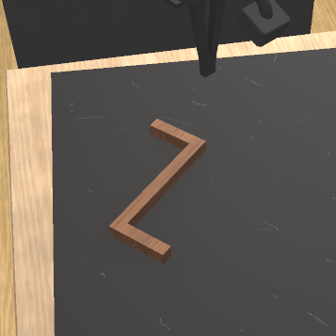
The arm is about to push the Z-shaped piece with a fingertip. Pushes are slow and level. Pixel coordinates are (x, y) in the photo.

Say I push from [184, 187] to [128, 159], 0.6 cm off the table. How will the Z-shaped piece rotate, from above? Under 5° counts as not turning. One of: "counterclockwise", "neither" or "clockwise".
counterclockwise
